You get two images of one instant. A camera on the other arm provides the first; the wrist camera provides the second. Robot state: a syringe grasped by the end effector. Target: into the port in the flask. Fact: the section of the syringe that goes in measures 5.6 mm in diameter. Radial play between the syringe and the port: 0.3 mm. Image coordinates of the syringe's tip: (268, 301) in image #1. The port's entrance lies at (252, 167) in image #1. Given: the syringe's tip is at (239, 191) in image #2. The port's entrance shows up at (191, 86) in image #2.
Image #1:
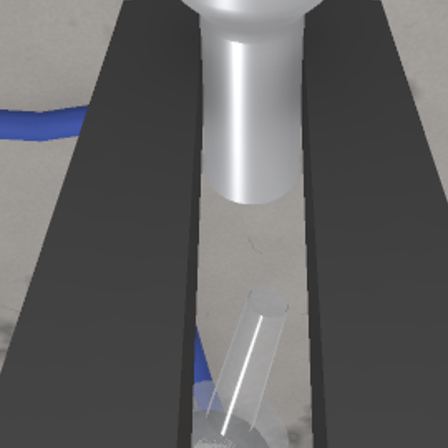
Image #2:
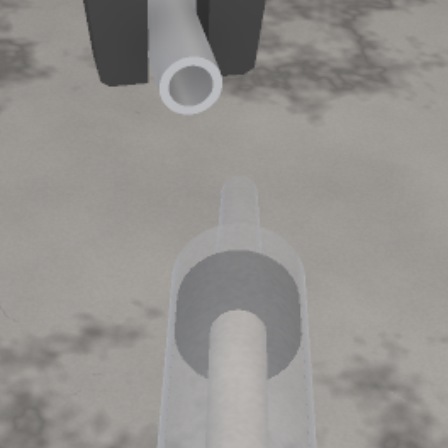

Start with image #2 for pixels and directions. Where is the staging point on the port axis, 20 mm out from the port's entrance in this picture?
(220, 167)
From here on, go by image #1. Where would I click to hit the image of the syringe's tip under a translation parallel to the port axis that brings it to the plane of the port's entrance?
(270, 154)
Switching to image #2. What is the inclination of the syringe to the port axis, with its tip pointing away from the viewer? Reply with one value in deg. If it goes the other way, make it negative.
11
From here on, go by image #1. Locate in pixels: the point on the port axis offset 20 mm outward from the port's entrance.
(252, 296)
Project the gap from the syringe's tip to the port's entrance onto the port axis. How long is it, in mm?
23 mm
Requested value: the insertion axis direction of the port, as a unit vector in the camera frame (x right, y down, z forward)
[0.00, -0.77, -0.64]
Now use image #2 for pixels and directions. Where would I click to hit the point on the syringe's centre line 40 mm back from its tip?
(237, 374)
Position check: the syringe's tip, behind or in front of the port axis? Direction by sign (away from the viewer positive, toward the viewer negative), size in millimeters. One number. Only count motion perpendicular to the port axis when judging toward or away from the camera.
2
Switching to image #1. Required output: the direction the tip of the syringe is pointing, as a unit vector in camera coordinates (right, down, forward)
[0.22, -0.83, -0.51]
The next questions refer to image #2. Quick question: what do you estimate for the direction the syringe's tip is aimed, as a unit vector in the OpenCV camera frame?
[0.00, -0.62, 0.78]
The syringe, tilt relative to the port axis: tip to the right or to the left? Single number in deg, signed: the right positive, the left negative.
10
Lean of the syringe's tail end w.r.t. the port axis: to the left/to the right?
left
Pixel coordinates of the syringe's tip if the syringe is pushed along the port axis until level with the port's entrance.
(203, 95)
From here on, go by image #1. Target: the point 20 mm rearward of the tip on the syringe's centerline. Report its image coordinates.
(228, 422)
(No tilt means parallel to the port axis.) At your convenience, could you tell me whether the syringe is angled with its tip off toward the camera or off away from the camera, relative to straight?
Away
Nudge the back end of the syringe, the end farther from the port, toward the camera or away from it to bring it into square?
Away from it
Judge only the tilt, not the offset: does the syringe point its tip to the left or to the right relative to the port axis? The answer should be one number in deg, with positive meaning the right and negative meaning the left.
13
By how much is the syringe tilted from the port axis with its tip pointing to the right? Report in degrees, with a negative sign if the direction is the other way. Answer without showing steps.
13
